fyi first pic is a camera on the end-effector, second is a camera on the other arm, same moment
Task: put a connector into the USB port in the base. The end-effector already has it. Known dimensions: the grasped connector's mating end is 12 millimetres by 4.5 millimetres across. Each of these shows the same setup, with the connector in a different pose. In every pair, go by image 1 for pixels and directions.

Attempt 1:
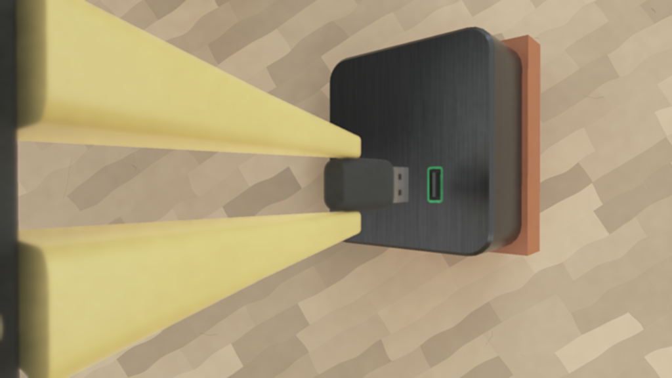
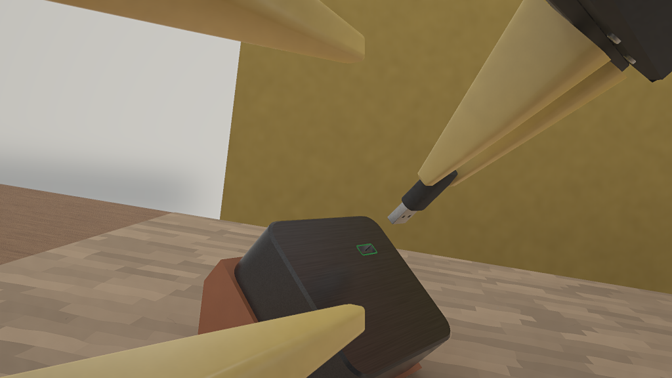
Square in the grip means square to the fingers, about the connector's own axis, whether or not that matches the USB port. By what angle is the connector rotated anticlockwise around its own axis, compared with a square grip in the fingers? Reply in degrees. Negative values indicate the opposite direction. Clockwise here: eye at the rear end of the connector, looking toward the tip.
0
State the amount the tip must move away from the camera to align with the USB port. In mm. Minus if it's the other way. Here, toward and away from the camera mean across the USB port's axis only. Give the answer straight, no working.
0.0
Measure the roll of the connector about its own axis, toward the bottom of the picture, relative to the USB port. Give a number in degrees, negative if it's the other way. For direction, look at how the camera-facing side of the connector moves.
0
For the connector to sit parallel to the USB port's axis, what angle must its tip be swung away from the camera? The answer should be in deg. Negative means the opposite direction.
0
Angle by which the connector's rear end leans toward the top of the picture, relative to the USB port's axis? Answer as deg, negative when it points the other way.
0
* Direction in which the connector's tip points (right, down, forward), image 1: [0.66, -0.01, 0.76]

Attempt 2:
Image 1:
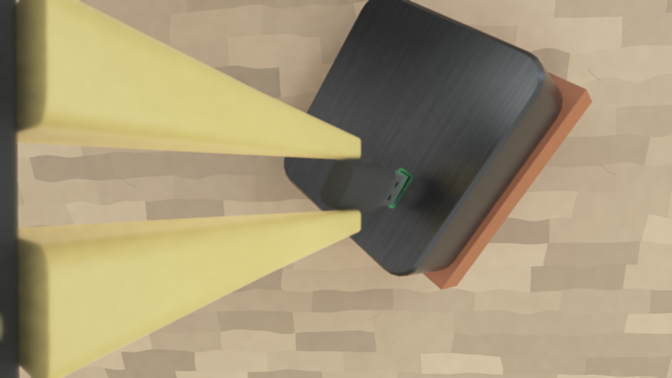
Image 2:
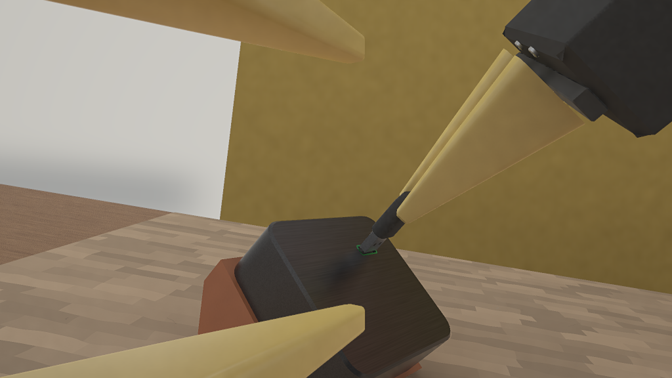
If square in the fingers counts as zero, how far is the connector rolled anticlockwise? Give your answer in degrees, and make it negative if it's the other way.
-30
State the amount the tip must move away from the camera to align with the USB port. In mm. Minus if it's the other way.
0.1
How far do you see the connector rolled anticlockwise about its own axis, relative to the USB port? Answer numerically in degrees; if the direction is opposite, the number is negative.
4
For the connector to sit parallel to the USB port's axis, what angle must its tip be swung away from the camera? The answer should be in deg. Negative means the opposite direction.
-3
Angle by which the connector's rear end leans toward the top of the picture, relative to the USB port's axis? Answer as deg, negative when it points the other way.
-3
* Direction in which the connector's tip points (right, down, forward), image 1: [0.57, 0.03, 0.82]

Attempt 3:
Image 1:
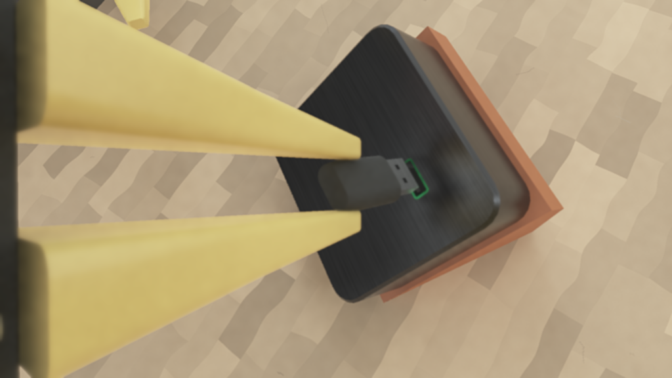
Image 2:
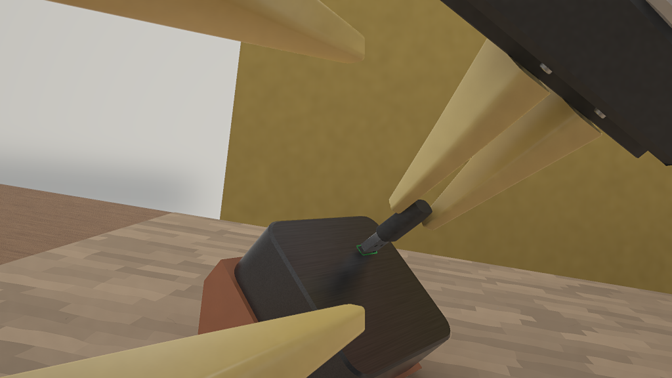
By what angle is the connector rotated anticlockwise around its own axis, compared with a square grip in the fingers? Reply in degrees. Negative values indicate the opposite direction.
31
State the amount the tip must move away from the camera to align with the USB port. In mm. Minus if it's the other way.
-1.4
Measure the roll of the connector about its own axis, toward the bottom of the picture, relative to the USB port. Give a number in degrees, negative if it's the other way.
1
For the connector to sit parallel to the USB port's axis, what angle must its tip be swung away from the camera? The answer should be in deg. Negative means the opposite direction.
3
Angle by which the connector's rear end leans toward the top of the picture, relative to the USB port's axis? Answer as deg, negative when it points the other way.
-6
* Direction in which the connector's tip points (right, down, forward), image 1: [0.69, -0.11, 0.72]

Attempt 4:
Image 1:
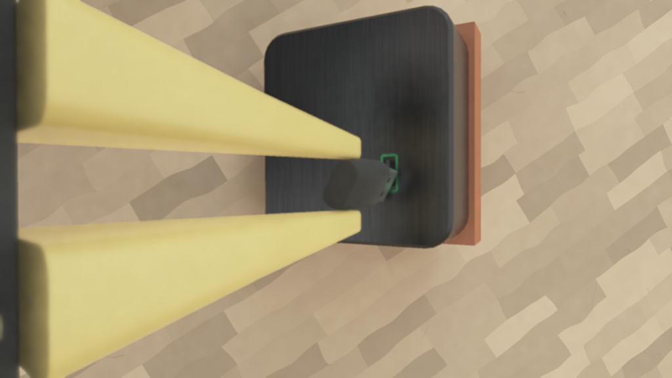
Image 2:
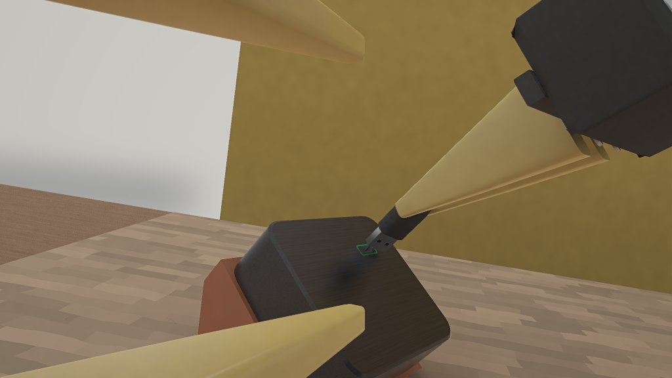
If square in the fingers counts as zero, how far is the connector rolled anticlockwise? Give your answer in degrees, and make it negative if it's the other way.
-28
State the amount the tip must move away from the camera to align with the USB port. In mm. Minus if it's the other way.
-0.4
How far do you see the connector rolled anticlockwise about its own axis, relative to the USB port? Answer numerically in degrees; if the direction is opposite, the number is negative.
-28
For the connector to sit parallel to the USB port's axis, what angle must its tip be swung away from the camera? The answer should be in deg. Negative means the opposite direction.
0
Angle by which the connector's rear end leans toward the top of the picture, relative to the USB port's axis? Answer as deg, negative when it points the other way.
0
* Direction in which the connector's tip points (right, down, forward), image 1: [0.45, -0.02, 0.89]
